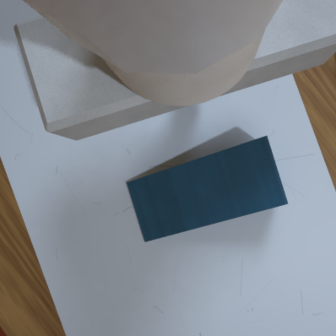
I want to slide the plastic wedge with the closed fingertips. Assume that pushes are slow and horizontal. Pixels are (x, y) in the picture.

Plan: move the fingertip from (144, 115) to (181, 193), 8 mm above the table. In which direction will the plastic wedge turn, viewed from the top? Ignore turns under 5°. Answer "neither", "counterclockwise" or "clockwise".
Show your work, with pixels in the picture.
In the picture, it goes mostly down.
The center of mass is at (221, 186).
The push's line passes left of the center of mass.
Pushing down, left of the center of mass, turns it counterclockwise.
Answer: counterclockwise
